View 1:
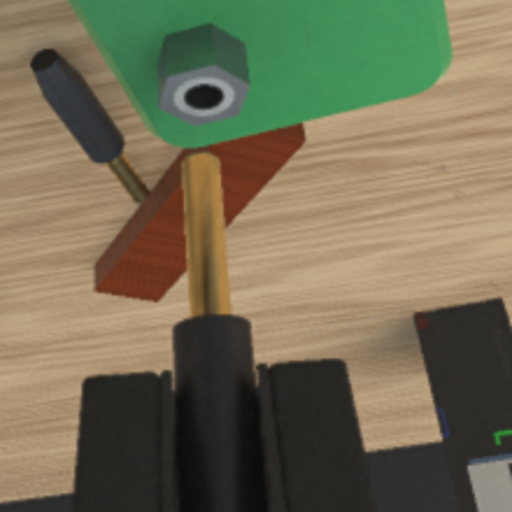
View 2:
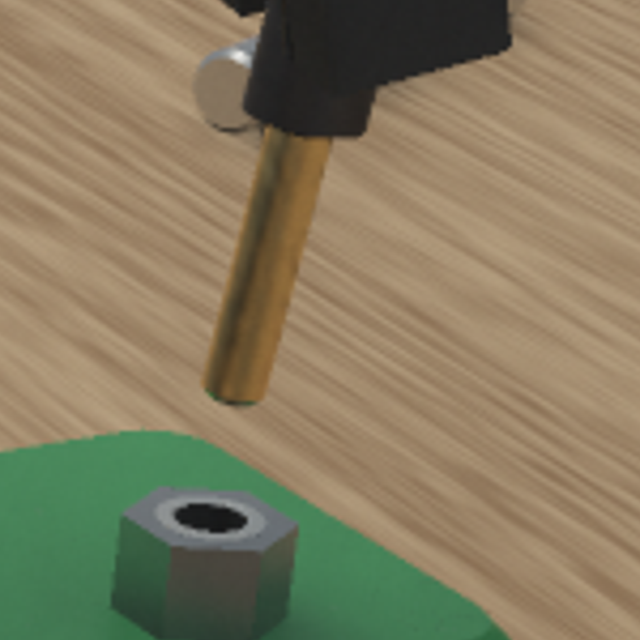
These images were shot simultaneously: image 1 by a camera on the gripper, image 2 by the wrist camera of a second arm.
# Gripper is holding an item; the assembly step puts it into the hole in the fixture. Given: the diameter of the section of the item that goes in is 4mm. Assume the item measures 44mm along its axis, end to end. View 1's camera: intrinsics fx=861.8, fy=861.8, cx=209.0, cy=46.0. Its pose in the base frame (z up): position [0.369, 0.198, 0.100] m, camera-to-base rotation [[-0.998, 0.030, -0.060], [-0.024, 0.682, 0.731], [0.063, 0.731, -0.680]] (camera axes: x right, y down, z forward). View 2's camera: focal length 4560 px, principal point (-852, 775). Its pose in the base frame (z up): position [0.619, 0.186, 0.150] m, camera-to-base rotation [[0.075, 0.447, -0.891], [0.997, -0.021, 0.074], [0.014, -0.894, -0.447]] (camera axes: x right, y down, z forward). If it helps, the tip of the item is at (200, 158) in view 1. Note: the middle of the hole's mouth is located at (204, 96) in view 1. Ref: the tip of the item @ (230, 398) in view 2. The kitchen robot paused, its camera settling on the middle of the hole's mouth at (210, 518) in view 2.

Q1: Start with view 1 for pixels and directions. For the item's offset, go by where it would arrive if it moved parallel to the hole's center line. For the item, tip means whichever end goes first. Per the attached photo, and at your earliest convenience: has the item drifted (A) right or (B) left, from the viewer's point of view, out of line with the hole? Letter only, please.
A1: B
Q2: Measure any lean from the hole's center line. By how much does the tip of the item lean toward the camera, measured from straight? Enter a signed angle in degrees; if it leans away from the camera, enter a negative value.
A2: 7.3°
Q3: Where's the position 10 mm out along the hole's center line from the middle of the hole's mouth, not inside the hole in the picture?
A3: (209, 170)
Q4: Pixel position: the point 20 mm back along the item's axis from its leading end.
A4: (212, 348)
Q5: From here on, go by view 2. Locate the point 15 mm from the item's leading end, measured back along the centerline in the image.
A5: (291, 166)
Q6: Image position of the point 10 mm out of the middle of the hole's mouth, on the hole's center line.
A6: (229, 368)
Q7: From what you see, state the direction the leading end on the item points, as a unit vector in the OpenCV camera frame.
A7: [-0.14, 0.89, 0.43]
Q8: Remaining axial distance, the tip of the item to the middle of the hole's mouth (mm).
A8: 8.4 mm
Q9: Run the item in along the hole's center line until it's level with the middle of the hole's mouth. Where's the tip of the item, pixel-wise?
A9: (214, 524)
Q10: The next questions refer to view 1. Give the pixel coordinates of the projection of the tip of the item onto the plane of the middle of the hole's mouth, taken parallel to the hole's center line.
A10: (196, 97)
